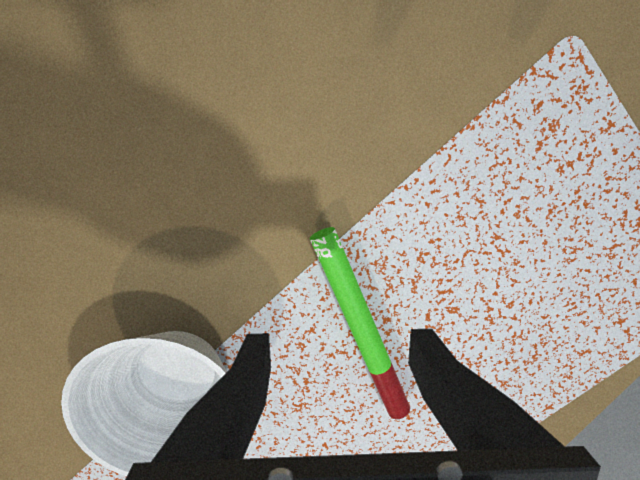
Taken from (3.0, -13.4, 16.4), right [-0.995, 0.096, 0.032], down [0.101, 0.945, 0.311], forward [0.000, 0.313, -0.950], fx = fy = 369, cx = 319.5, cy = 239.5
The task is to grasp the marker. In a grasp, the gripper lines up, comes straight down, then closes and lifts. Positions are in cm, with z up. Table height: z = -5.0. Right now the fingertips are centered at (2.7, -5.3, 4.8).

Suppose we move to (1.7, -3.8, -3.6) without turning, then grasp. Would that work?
No

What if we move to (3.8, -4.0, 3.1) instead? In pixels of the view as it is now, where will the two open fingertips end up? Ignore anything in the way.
(252, 356) and (373, 352)

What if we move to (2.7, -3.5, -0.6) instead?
(285, 317) and (382, 314)

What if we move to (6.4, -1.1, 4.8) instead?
(191, 450) and (318, 445)
